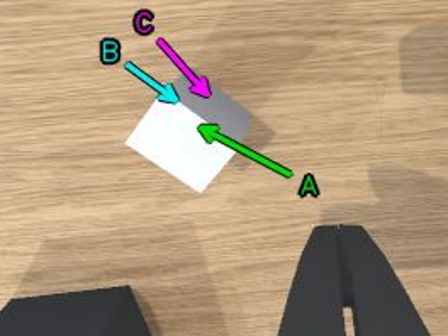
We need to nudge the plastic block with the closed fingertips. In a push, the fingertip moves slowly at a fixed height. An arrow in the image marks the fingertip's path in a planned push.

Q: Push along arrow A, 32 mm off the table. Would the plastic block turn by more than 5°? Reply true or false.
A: true
